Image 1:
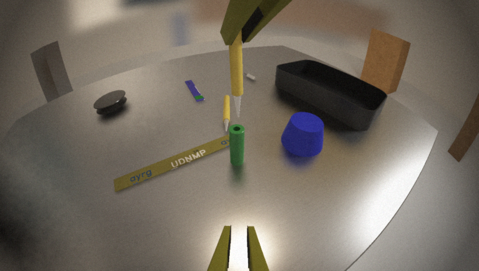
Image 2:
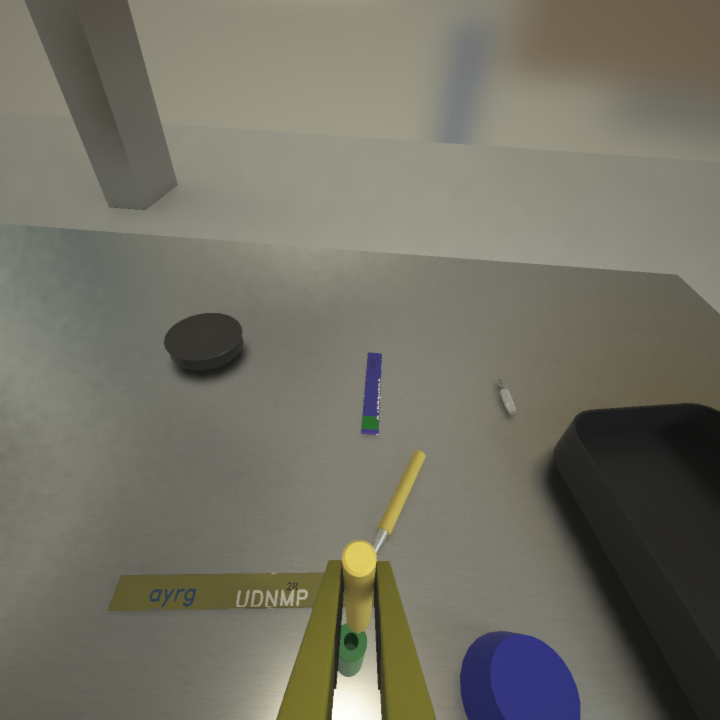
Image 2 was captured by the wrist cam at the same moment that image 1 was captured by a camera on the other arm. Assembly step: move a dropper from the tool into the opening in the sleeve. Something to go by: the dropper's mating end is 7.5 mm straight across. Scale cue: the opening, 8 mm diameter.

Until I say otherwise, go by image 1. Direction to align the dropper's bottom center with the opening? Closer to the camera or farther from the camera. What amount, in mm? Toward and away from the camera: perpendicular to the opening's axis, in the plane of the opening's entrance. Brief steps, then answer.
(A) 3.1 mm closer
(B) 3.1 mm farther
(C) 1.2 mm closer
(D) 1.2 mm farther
Bottom at x=238, y=116, opening at x=236, y=128
Gap along the axis ≈ 13.3 mm
Pushed straight in, it lands at x=238, y=127
Its miss has a component of 1.7 px farther from the camera
Scale that way ≈ 0.55 px/mm
Offset = 1.7 / 0.55 = 3.1 mm
So: A
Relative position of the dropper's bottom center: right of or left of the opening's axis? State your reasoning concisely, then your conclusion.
Bottom at x=238, y=116, opening at x=236, y=128
Gap along the axis ≈ 13.3 mm
Pushed straight in, it lands at x=238, y=127
Its miss has a component of 1.8 px right
Scale that way ≈ 0.92 px/mm
Offset = 1.8 / 0.92 = 2.0 mm
So: right
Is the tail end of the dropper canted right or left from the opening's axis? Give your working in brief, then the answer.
Bottom at x=238, y=116
50 mm back along its center line: x=236, y=72
If it were straight, that would be at x=238, y=72
The difference has a component of 1.6 px left
At about 1.1 px/mm, that's 1.6 / 1.1 = 1.5 mm
Its tail end leans asin(1.5 / 50) = 2° that way, so its bottom points right
So: left
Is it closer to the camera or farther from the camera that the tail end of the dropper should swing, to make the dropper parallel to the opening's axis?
farther
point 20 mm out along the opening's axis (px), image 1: x=236, y=113
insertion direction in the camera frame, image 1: [0.00, 0.77, 0.64]
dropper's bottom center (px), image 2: x=358, y=631
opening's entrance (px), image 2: x=351, y=641
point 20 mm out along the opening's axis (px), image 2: x=352, y=632
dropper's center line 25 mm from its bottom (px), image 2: x=358, y=619
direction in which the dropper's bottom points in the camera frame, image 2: [-0.01, 0.73, 0.69]
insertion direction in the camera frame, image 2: [-0.04, 0.73, 0.68]
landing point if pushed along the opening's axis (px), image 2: x=357, y=637
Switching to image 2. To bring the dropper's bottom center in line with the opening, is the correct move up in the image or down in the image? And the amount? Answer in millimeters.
1.7 mm down
